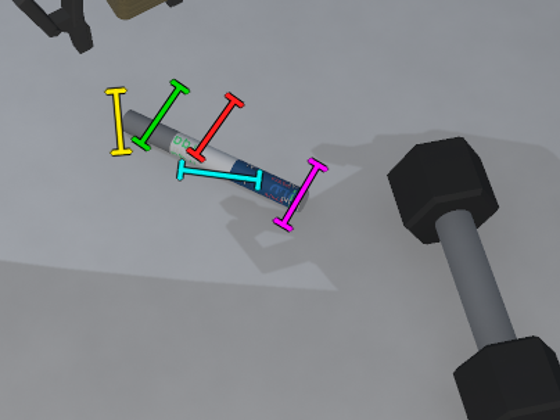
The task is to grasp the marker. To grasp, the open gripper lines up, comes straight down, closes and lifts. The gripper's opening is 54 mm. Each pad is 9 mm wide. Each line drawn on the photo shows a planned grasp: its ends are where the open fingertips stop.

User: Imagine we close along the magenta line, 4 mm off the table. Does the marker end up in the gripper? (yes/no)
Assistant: yes
